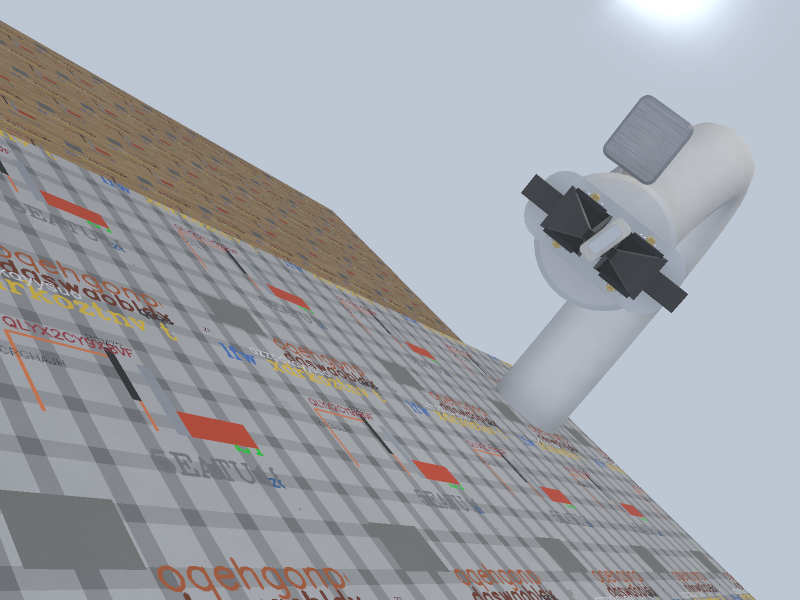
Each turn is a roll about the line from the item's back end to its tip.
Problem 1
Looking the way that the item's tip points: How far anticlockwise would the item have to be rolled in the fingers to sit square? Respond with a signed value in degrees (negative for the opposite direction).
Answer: -14
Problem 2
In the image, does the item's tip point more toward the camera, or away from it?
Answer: Toward
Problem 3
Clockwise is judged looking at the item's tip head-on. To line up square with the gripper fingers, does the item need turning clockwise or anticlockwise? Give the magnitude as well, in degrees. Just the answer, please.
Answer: Anticlockwise, 14°
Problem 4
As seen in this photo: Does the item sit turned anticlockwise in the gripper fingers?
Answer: No
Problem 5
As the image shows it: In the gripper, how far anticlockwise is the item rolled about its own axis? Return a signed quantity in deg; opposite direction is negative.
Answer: -14
